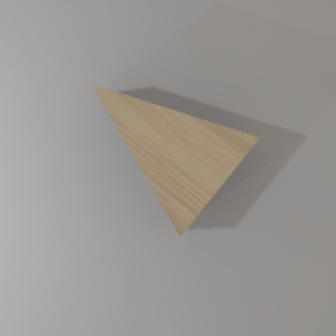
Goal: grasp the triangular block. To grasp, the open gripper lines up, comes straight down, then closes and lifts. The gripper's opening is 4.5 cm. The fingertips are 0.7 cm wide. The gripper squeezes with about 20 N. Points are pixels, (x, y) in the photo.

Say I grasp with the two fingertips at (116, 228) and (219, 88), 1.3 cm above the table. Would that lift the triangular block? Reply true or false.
true
